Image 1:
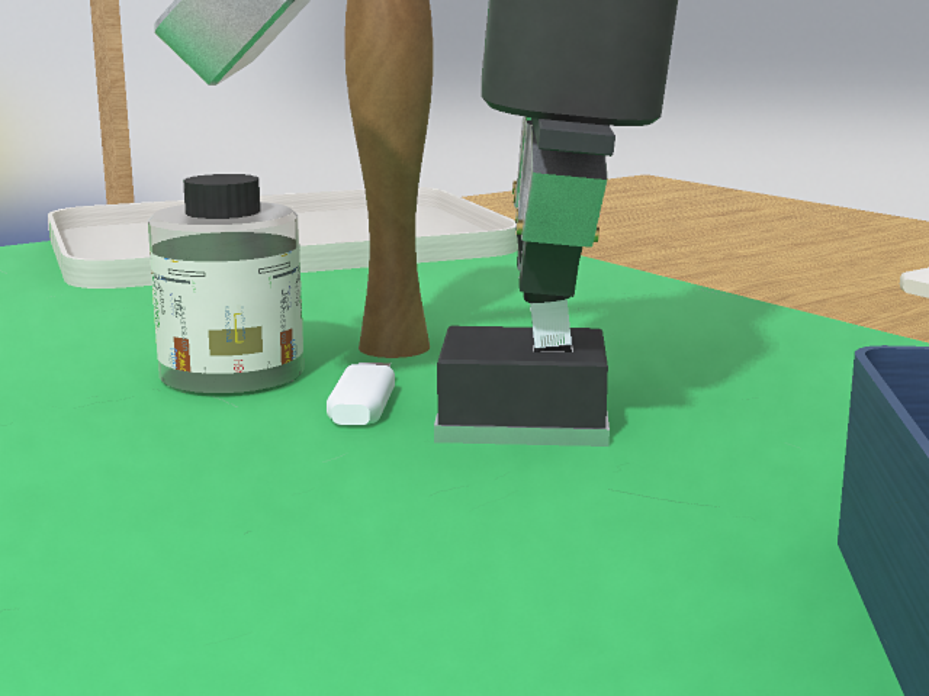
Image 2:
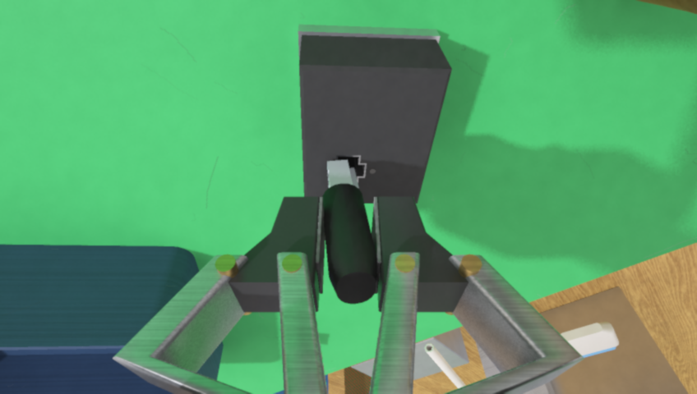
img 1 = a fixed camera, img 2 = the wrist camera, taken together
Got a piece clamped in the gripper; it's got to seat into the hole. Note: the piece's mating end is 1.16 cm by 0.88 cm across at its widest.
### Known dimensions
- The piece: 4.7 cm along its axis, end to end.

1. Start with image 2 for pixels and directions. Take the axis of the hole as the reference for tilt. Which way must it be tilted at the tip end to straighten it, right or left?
right
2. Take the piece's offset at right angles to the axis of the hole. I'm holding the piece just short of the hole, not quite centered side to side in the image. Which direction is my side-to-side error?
Leftward.
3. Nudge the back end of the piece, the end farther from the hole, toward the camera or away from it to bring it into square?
Away from it
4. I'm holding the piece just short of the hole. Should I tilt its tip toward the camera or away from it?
Toward the camera.
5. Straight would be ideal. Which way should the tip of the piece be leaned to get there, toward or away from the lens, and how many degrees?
Toward the lens, 6°
